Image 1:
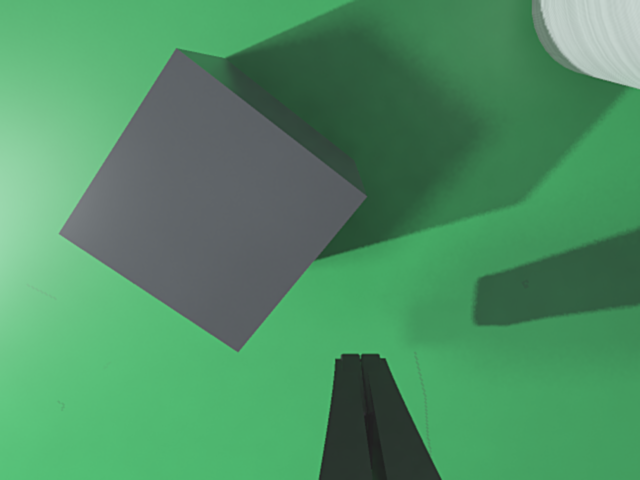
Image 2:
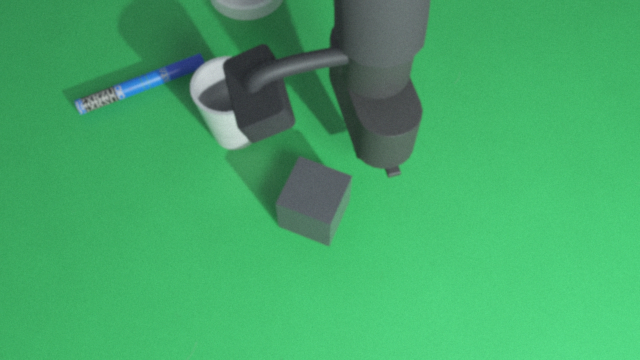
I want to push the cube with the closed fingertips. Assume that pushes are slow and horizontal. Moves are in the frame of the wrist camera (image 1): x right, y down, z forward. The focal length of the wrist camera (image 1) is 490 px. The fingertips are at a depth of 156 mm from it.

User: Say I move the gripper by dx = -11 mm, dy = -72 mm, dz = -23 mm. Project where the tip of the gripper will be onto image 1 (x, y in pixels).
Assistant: (325, 139)

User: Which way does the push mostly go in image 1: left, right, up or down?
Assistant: up

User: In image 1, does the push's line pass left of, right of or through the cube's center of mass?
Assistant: Right of it

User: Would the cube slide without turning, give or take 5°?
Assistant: No
